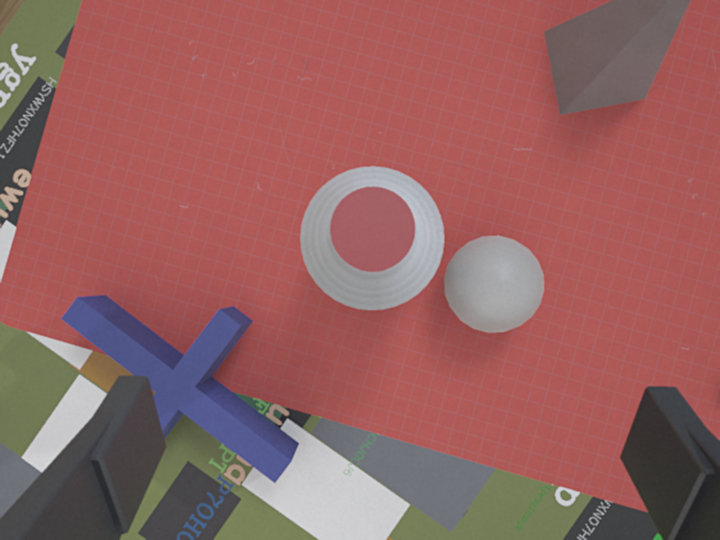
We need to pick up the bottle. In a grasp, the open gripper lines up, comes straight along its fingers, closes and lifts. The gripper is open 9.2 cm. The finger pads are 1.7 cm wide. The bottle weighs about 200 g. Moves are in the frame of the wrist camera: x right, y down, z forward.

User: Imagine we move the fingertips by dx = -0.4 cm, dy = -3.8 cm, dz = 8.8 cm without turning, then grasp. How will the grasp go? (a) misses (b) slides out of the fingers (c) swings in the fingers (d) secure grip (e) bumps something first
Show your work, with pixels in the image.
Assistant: Open fingertips: [241, 243] and [491, 247]
Their height above the table: 11.0 cm
Way in: clear.
The fingers overlap it by 2.4 cm from their tips.
Width at the pads: 2.8 cm
Once gripped, the pads press on it head-on.
Weight: about 200 g
Center of mass: [371, 244]
The pads can hold that.
Answer: d
